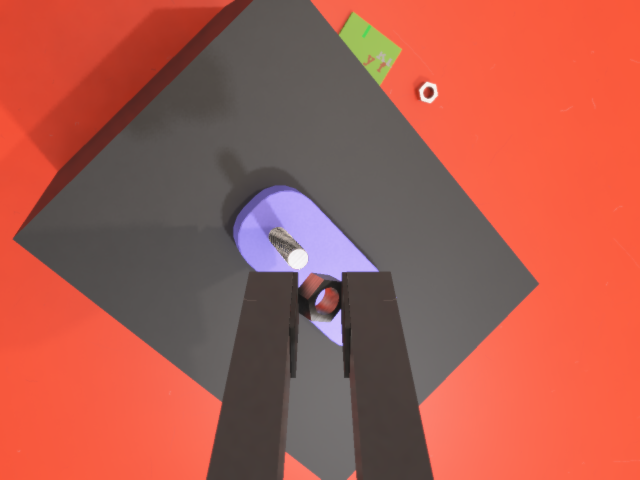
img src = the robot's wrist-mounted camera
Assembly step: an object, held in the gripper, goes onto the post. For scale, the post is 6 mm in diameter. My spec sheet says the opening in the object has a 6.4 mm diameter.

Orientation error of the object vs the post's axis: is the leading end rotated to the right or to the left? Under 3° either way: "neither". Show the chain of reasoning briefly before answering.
Leading end at (313, 293)
10 mm back along its center line: (341, 309)
If it were straight, that would be at (326, 309)
The difference has a component of 15.3 px to the right
At about 4.52 px/mm, that's 15.3 / 4.52 = 3.4 mm
Its back end leans asin(3.4 / 10) = 20° that way, so its leading end points to the left
Answer: Left

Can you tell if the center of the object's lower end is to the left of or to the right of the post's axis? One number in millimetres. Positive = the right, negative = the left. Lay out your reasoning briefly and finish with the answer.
Leading end at (313, 293), post at (298, 259)
Gap along the axis ≈ 24.8 mm
Pushed straight on, it lands at (287, 261)
Its miss has a component of 11.1 px to the left
Scale that way ≈ 3.7 px/mm
Offset = 11.1 / 3.7 = 3.0 mm
Answer: -3.0
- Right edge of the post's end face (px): (308, 258)
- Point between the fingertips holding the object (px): (319, 295)
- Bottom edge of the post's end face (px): (298, 269)
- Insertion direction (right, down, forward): [-0.29, -0.26, 0.92]
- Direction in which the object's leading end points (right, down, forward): [-0.60, -0.28, 0.75]
